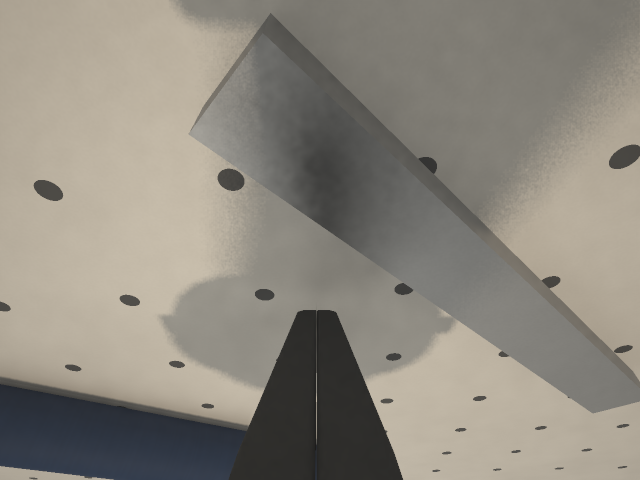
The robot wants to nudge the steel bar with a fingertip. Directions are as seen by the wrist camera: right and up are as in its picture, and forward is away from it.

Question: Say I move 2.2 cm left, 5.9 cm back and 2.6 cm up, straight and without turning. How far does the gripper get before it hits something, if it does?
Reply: All the way

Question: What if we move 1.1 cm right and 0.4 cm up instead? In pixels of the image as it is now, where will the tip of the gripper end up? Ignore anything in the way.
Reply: [351, 300]
